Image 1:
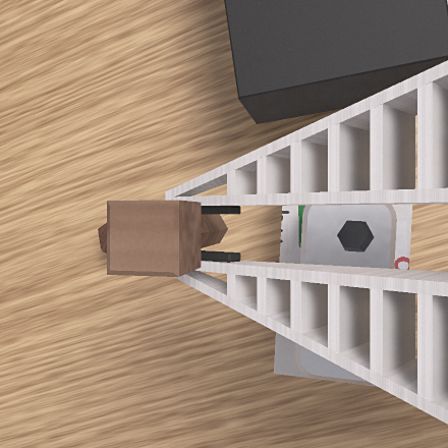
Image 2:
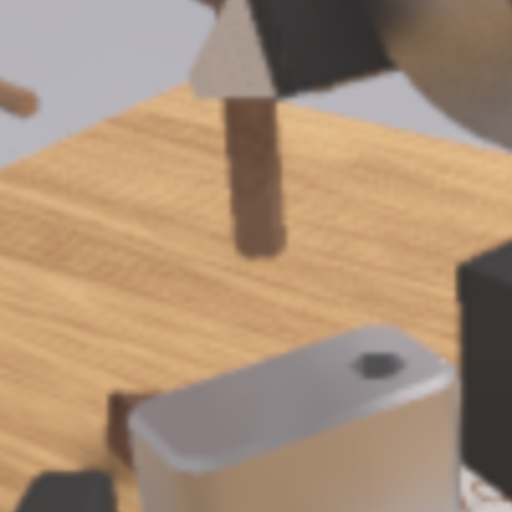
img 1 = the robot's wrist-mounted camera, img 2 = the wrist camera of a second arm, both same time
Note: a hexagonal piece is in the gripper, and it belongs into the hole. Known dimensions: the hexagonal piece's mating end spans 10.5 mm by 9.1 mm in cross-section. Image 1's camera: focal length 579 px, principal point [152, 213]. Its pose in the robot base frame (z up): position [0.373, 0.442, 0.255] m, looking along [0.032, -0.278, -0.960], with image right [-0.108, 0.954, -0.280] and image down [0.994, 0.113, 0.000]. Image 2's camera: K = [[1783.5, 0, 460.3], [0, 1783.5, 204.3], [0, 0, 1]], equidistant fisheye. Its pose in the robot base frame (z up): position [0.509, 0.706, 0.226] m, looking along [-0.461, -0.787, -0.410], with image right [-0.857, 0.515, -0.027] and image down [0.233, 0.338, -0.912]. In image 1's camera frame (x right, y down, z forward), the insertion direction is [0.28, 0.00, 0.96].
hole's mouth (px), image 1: [355, 236]
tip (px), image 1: [211, 228]
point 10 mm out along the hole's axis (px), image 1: [357, 237]
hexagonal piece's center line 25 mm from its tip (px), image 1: [195, 230]
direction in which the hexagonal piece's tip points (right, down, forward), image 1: [0.28, 0.00, 0.96]
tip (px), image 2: [261, 249]
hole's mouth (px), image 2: [378, 365]
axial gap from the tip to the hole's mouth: 6.9 mm
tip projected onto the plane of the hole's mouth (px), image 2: [263, 280]
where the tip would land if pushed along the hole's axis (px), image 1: [215, 228]

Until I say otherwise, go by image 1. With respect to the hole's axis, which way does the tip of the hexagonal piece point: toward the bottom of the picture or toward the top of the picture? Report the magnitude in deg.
0°

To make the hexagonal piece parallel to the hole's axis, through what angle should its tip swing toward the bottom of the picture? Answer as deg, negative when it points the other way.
0

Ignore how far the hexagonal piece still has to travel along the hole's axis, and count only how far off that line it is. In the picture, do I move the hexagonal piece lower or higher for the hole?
Move it lower in the picture.

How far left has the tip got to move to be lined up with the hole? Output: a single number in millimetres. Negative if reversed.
-43.4

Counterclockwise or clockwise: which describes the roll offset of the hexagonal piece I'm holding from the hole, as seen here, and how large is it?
Counterclockwise, 3°.

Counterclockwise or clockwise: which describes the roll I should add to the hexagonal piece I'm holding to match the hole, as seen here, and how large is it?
Clockwise, 3°.
